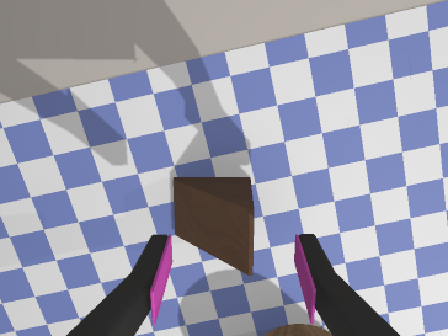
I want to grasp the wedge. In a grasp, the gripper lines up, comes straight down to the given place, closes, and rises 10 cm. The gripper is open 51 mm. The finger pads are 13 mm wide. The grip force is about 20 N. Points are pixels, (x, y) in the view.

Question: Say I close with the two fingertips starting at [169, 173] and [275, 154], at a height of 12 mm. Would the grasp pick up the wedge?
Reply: No
